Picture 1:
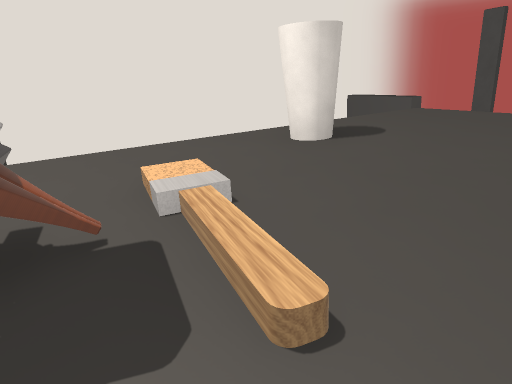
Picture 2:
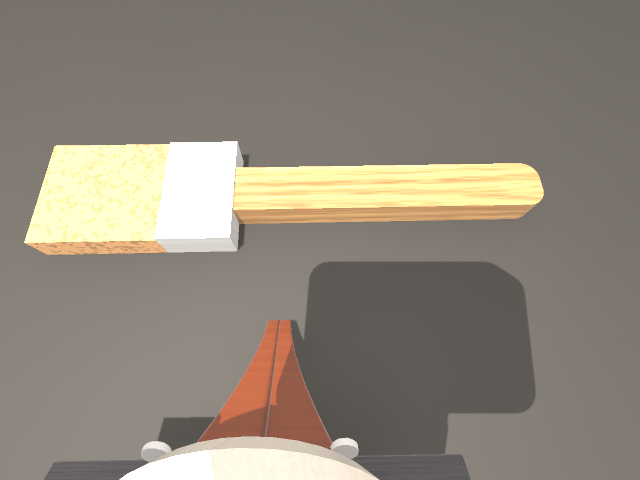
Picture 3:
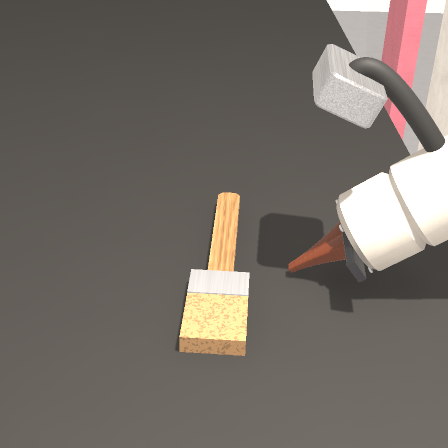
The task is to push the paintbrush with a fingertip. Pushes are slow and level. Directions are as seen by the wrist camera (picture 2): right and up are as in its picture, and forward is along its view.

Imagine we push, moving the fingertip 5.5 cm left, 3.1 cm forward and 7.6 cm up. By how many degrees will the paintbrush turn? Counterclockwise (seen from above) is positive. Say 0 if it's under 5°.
-28

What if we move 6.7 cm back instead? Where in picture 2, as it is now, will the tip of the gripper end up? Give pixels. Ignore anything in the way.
(230, 427)
